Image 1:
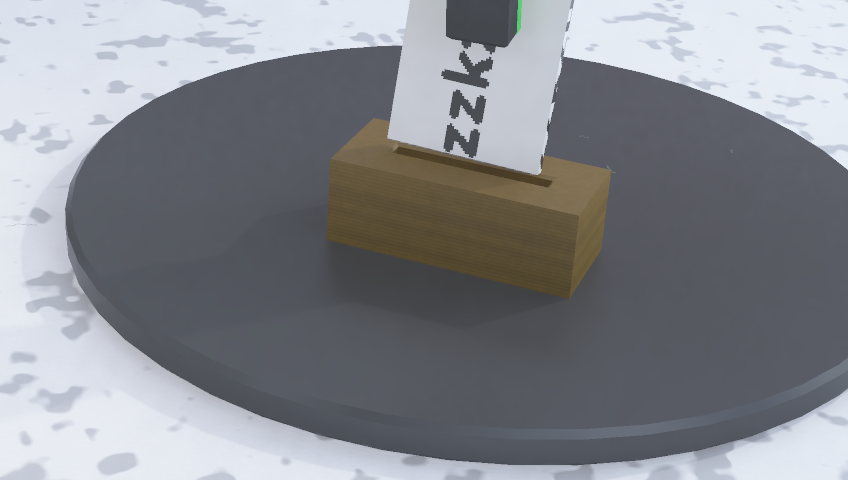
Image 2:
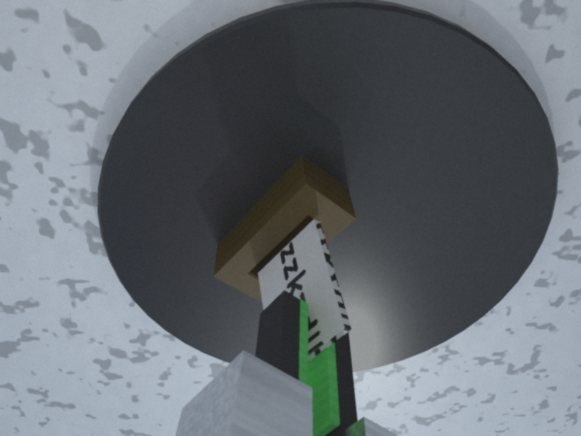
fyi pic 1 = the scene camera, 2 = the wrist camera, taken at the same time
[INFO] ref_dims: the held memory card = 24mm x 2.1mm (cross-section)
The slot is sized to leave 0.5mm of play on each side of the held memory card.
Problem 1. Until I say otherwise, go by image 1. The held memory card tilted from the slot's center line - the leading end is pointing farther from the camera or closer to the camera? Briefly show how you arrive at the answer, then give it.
Leading end at (463, 156)
10 mm back along its center line: (474, 92)
If it were straight, that would be at (468, 95)
The difference has a component of 4.5 px farther from the camera
At about 2.63 px/mm, that's 4.5 / 2.63 = 1.7 mm
Its rear end leans asin(1.7 / 10) = 10° that way, so its leading end points closer to the camera
So: closer
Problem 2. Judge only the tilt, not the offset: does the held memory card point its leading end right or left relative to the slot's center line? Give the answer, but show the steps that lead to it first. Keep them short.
Leading end at (463, 156)
10 mm back along its center line: (474, 92)
If it were straight, that would be at (468, 95)
The difference has a component of 5.9 px right
At about 6.71 px/mm, that's 5.9 / 6.71 = 0.9 mm
Its rear end leans asin(0.9 / 10) = 5° that way, so its leading end points left
So: left
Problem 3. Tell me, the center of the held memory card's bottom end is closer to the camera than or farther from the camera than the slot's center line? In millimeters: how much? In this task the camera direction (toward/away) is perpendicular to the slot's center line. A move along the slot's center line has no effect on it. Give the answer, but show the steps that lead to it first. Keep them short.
Image 1: leading end at (463, 156), slot at (471, 164)
Image 2: leading end at (287, 248), slot at (282, 248)
Let g be the gap along the axis, d the offset away from image 1's camera, and s the offset to the right in image 1
s ≈ -1.3 mm
In image 1 it looks 1.1 mm out along the axis: 0.9 g + 0.43 d = 1.1
In image 2 it looks 1.5 mm across the axis (right is positive): 0.92 d - 0.4 s = 1.5
Solving: g = 0.7 mm, d = 1.1 mm
So: farther, 1.1 mm
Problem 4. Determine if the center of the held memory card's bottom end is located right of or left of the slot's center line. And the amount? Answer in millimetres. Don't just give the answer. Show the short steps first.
Leading end at (463, 156), slot at (471, 164)
Gap along the axis ≈ 0.8 mm
Pushed straight in, it lands at (462, 160)
Its miss has a component of 8.9 px left
Scale that way ≈ 6.61 px/mm
Offset = 8.9 / 6.61 = 1.3 mm
So: left, 1.3 mm
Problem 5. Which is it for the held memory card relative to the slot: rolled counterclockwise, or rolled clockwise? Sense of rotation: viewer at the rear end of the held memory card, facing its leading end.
counterclockwise
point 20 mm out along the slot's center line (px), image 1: (482, 40)
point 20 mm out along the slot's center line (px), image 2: (284, 304)
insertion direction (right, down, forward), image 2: [-0.04, -0.60, 0.80]
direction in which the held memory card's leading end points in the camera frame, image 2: [-0.16, -0.70, 0.69]
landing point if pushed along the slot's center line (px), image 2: (287, 246)
